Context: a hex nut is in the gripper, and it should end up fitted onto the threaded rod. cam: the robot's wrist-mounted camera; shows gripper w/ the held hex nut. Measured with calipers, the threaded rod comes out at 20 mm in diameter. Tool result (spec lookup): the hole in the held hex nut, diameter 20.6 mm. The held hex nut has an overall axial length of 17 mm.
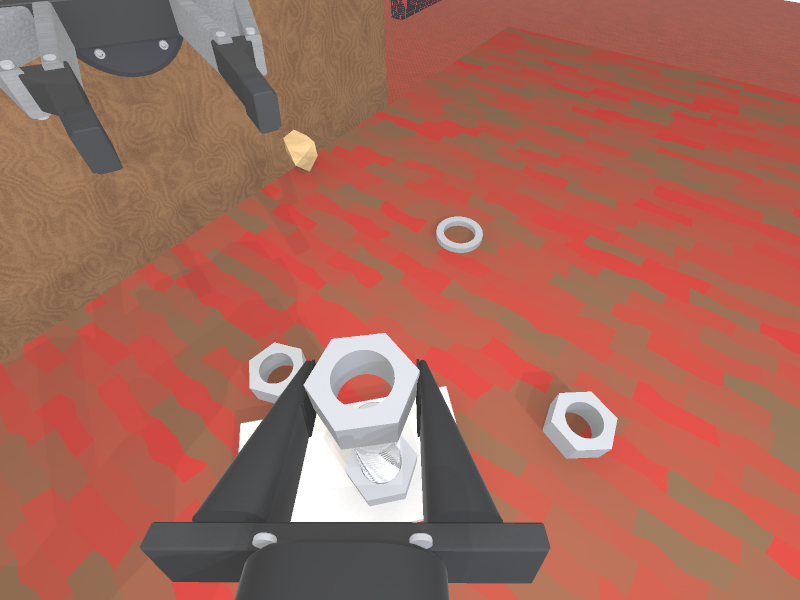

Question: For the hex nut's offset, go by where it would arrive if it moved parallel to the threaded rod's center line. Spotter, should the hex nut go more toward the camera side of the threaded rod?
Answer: Yes

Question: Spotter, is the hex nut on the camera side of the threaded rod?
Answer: No

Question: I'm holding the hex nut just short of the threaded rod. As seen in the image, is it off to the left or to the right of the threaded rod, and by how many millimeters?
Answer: To the left, 0.9 mm

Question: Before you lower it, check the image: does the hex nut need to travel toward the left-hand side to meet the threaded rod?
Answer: No

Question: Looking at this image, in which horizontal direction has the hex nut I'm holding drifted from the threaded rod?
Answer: To the left.

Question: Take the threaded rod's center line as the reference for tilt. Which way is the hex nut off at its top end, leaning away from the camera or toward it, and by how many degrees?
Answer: Away from the camera, 2°
